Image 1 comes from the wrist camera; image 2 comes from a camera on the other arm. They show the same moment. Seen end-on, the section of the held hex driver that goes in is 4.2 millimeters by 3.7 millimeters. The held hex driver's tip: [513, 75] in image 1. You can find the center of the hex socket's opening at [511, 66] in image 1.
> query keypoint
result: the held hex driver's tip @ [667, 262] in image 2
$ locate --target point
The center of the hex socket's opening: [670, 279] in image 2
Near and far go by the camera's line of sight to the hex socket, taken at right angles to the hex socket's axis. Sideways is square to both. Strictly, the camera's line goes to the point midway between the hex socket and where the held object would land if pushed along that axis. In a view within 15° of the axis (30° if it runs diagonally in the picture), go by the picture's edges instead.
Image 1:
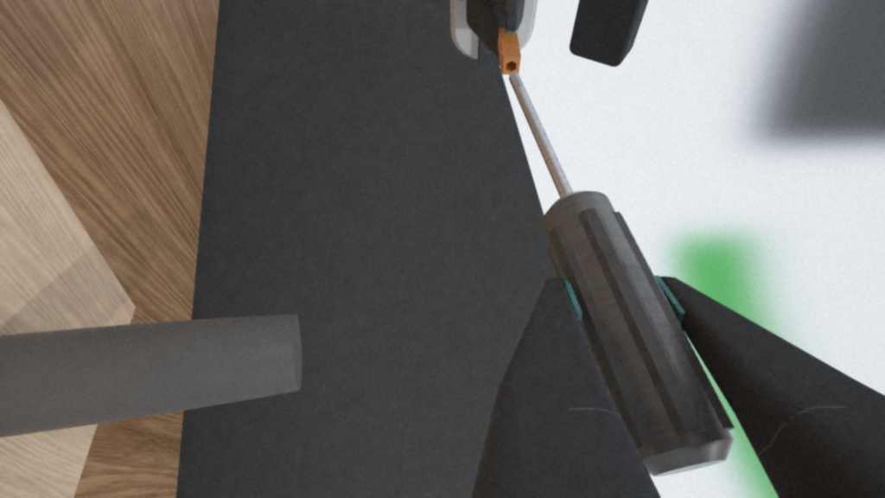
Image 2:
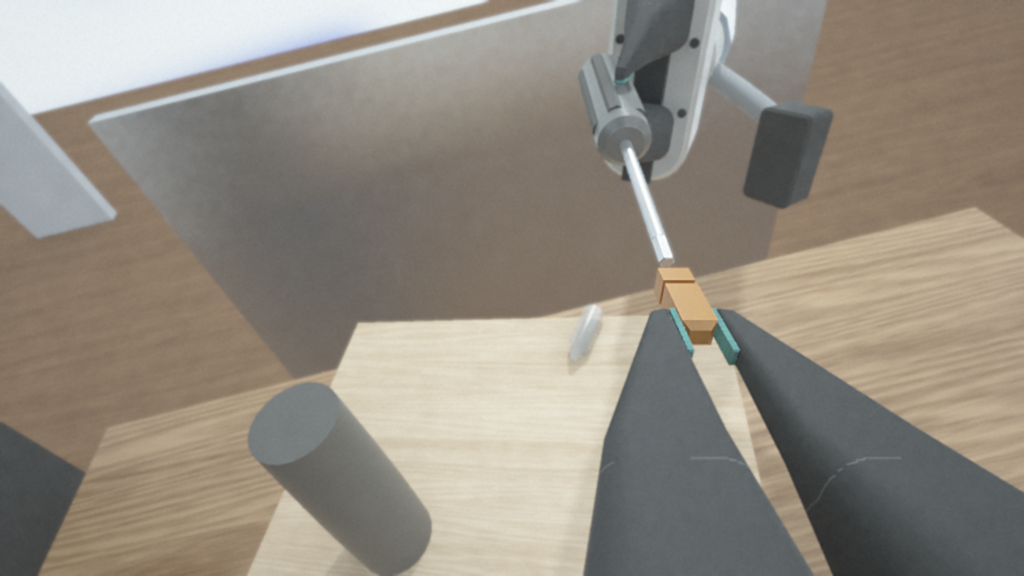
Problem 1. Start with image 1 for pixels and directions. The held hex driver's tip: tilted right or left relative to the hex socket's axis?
left
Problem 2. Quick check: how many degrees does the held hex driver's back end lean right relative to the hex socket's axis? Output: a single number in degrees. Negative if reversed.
9.7
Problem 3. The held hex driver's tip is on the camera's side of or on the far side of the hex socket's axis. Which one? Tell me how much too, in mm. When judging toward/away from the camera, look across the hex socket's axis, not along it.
camera's side, 1.3 mm
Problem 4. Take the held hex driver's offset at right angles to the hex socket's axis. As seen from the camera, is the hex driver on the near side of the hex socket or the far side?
near
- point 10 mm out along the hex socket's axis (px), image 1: [513, 81]
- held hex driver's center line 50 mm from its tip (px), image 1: [553, 166]
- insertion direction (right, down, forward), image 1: [0.01, -0.82, 0.58]
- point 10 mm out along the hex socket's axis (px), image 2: [660, 259]
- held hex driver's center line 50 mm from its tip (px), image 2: [634, 169]
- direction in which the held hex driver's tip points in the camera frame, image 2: [0.00, 0.68, -0.73]
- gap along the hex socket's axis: 8.4 mm
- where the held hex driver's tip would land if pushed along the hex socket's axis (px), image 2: [675, 279]
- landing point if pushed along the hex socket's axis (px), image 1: [511, 63]
